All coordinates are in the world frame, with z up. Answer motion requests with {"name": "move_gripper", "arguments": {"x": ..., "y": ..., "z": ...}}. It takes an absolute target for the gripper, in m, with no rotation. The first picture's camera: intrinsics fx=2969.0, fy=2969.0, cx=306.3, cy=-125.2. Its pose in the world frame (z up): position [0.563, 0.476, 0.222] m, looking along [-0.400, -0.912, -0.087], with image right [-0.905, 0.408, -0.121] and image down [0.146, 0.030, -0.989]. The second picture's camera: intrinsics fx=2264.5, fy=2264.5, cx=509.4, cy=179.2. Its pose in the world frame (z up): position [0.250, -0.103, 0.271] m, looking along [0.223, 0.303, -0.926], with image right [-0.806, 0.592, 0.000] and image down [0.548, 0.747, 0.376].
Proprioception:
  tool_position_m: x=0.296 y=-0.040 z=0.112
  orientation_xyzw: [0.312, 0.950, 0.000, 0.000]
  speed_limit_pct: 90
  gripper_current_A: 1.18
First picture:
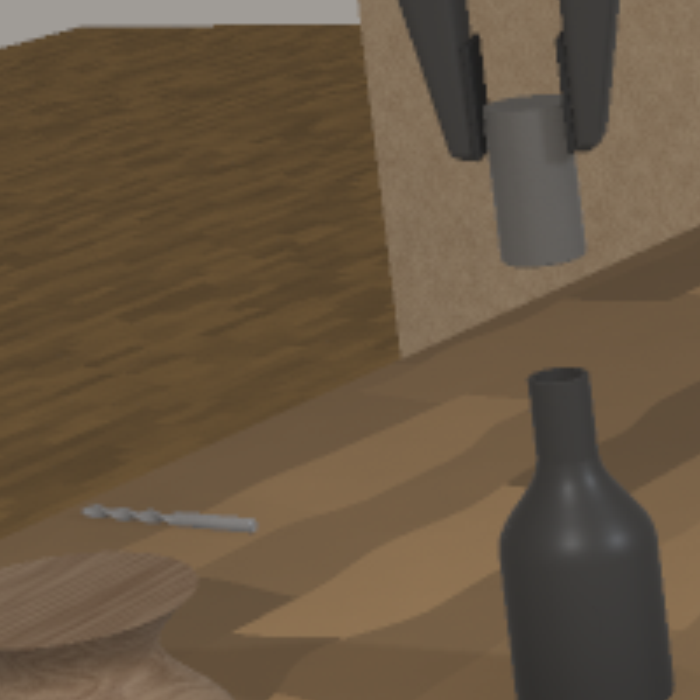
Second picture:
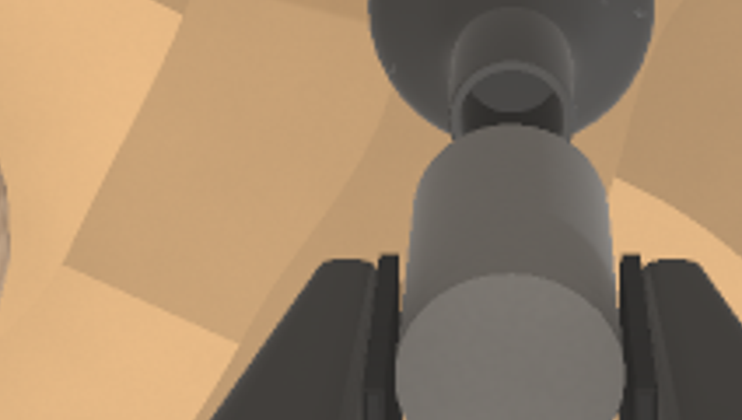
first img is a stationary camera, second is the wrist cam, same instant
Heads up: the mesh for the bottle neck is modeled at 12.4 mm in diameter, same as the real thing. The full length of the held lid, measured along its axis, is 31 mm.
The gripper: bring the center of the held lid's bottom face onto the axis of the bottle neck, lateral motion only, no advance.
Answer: {"name": "move_gripper", "arguments": {"x": 0.296, "y": -0.040, "z": 0.112}}
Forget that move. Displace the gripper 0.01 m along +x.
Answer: {"name": "move_gripper", "arguments": {"x": 0.306, "y": -0.040, "z": 0.112}}
